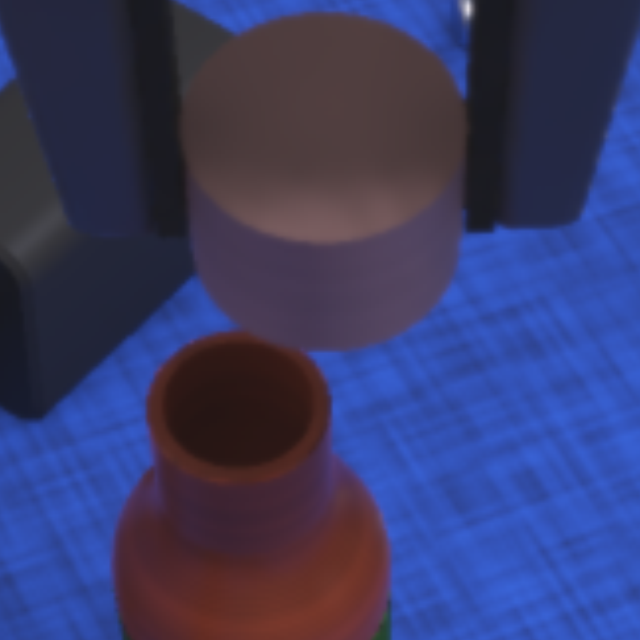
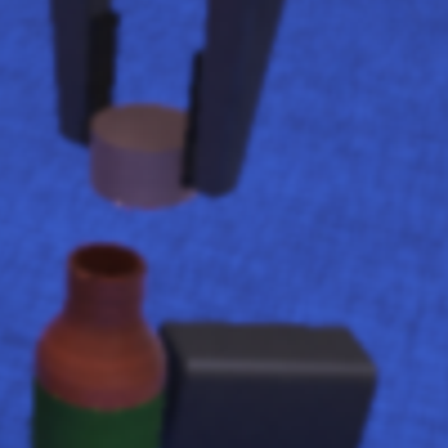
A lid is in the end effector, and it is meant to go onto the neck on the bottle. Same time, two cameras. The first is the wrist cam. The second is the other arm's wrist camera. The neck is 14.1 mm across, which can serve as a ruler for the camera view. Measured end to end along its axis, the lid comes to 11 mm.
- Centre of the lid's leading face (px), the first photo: (326,243)
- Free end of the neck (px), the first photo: (238,403)
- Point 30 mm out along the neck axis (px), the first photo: (214,101)
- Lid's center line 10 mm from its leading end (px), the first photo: (323,135)
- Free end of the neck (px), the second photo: (106,260)
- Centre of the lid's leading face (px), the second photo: (143,184)
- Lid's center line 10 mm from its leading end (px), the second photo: (146,131)
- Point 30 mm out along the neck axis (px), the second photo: (118,107)
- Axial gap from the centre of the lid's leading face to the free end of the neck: 18.1 mm
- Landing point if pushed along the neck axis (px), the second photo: (135,276)
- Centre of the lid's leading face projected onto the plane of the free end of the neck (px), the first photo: (329,411)

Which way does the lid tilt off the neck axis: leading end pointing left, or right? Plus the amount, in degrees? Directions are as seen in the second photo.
Right, 1 degree

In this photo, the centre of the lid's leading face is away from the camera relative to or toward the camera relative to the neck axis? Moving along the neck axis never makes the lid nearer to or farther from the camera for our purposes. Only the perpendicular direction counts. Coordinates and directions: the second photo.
Toward

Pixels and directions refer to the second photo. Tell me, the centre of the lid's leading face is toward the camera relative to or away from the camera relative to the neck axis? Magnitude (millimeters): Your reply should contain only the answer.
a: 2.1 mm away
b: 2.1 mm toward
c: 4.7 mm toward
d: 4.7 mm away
c
